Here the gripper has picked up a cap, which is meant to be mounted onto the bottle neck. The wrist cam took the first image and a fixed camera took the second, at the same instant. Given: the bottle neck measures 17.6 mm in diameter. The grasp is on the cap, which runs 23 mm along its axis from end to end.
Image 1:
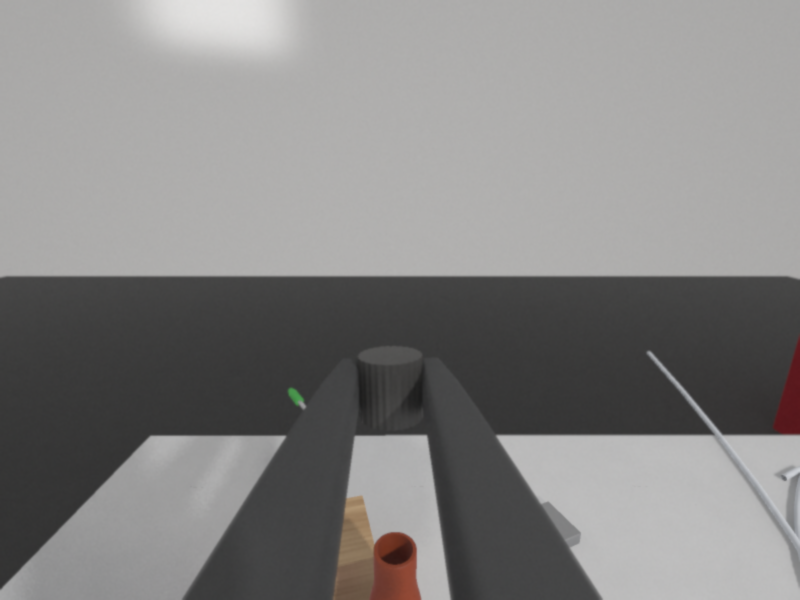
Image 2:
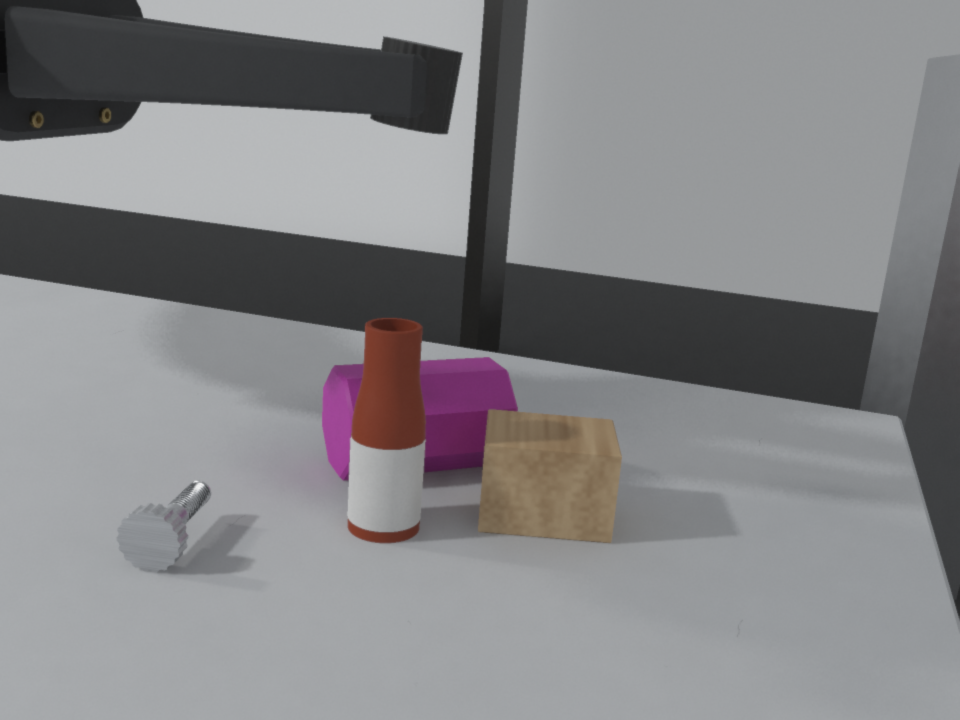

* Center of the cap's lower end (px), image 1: [391, 416]
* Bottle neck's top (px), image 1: [395, 548]
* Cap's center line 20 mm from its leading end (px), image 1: [390, 363]
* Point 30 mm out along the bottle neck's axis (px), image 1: [395, 486]
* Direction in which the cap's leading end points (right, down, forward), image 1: [0.02, 0.99, 0.16]
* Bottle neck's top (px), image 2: [394, 325]
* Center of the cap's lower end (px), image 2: [409, 125]
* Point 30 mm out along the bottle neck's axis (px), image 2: [399, 228]
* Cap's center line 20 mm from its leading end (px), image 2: [421, 55]
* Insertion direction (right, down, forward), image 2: [-0.08, 0.95, 0.29]
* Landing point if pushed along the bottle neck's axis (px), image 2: [398, 324]
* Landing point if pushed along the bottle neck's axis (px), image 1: [392, 546]
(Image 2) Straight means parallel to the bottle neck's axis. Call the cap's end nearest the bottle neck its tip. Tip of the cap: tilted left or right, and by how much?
Left by 7°
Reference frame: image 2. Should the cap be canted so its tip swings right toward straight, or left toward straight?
Right
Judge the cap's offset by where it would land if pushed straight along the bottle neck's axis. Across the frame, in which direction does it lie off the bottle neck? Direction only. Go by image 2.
right
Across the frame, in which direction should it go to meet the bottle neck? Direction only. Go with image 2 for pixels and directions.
left
